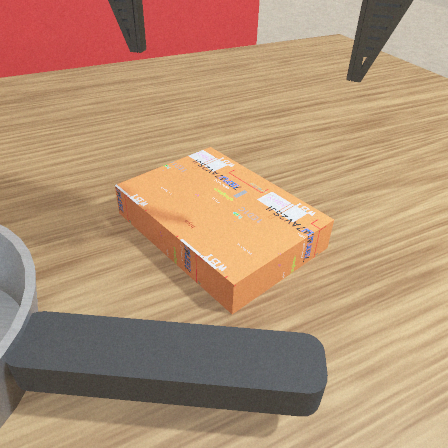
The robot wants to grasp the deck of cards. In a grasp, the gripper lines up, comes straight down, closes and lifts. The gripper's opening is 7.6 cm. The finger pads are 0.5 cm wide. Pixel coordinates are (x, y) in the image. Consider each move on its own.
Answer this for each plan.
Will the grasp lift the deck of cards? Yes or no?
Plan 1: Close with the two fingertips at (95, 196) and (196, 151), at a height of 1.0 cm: No
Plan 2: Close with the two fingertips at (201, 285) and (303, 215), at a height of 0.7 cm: Yes
